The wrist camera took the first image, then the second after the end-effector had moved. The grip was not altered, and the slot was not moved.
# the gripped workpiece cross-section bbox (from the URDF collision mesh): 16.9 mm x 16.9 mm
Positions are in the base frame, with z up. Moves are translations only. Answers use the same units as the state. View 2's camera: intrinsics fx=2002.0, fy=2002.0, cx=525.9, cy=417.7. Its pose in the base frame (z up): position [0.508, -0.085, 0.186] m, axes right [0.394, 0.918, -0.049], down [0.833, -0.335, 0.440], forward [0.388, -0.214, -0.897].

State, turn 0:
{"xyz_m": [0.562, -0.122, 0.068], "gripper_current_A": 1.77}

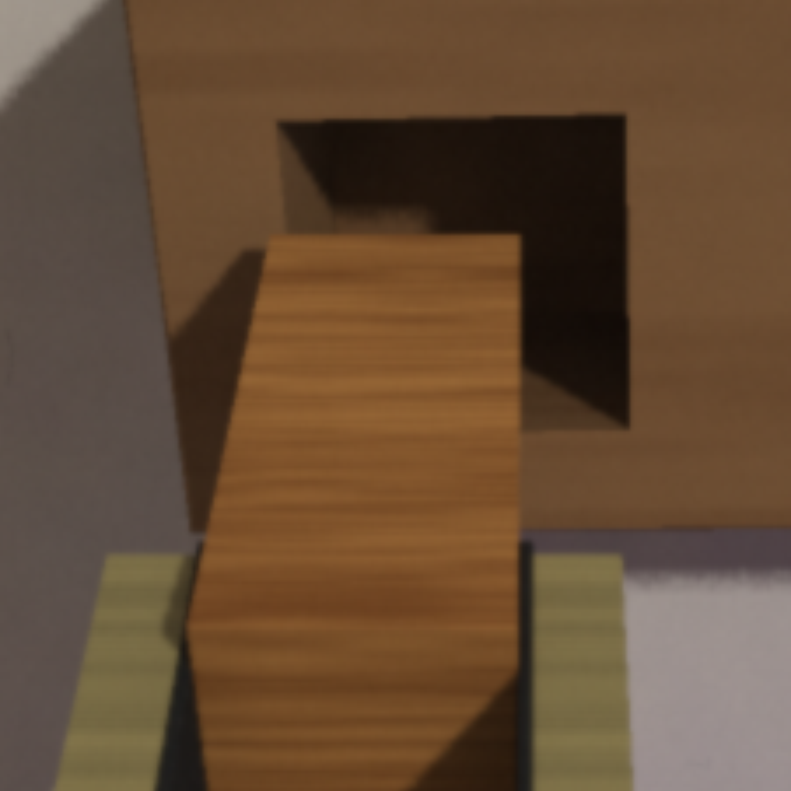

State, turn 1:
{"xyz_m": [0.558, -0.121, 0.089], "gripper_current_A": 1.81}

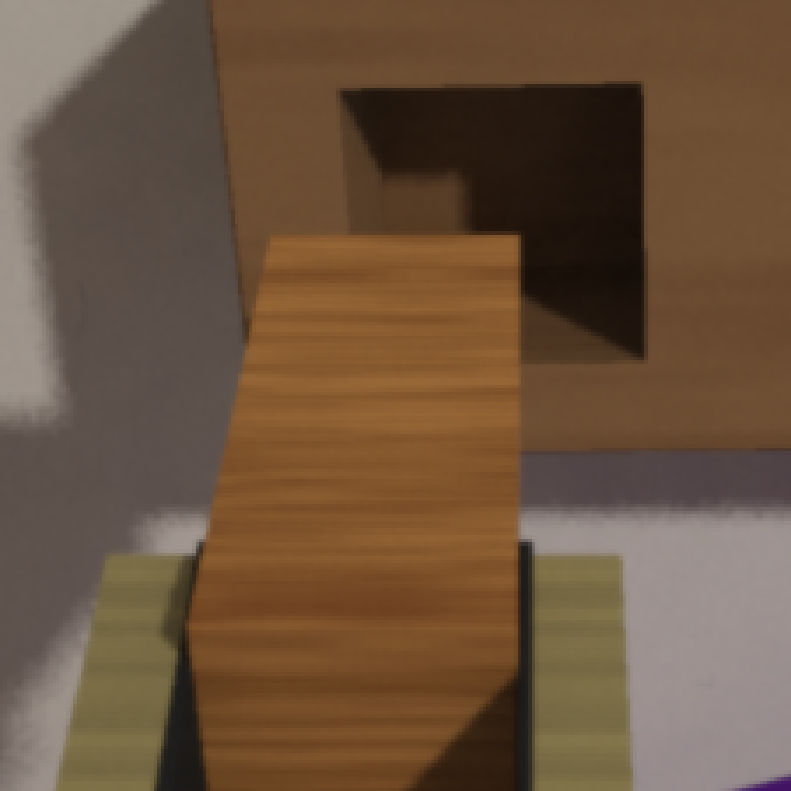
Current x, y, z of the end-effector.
[0.558, -0.121, 0.089]
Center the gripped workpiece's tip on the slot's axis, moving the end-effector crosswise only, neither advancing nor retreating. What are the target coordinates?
[0.560, -0.116, 0.089]
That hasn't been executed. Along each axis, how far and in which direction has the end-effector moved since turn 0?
[-0.004, 0.001, 0.021]
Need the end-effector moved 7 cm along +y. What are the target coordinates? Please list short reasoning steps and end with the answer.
Now at [0.558, -0.121, 0.089]
Move by [0.000, 0.070, 0.000]
x: 0.558 + 0.000 = 0.558
y: -0.121 + 0.070 = -0.051
z: 0.089 + 0.000 = 0.089
Answer: [0.558, -0.051, 0.089]
